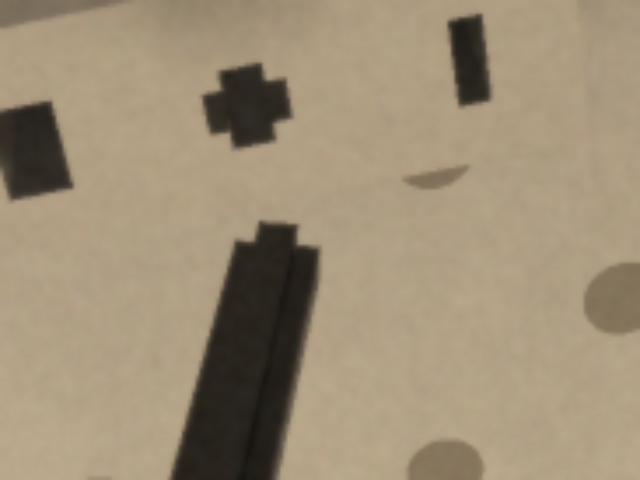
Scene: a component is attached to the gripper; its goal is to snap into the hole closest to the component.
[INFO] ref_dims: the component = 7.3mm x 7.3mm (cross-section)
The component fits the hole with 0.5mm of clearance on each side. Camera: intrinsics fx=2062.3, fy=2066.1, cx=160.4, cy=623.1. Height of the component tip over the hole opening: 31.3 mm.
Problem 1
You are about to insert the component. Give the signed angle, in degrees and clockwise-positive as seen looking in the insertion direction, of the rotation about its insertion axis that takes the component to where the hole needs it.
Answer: -11.6°

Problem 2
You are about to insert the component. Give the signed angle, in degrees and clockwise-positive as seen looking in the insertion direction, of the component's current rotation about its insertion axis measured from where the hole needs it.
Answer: +11.6°

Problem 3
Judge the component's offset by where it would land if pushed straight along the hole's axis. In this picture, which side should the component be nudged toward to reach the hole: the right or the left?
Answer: It should be nudged toward the left.

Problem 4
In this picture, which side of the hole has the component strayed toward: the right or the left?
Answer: It has strayed toward the right.

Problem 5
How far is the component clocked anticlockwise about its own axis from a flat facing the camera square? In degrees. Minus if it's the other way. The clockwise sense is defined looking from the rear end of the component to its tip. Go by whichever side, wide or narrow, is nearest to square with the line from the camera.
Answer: 10.2

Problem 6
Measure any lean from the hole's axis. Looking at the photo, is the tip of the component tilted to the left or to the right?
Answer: To the right.

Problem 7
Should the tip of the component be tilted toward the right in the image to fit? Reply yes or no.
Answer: no

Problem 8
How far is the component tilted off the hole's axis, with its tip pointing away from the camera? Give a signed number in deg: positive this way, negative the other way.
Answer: -1.0

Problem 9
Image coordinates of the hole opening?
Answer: [247, 106]

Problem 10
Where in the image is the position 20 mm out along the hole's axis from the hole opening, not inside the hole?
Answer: [258, 200]

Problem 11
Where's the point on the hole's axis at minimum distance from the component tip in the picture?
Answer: [266, 260]

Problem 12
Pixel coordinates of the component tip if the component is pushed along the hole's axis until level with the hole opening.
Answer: [257, 105]

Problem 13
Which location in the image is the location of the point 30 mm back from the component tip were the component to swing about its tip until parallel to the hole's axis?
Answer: [303, 453]
